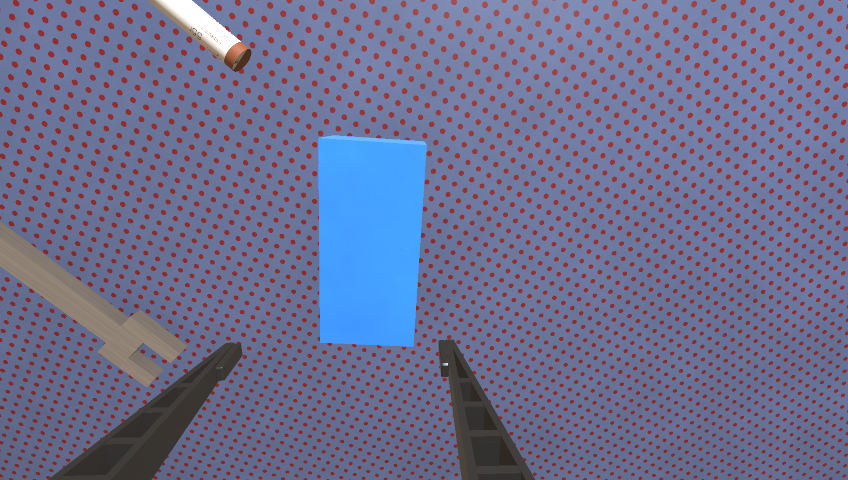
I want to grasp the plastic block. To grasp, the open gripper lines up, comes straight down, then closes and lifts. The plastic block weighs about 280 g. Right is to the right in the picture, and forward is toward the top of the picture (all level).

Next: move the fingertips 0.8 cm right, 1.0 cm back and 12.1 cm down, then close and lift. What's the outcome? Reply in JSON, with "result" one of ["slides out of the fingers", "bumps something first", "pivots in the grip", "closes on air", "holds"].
{"result": "bumps something first"}
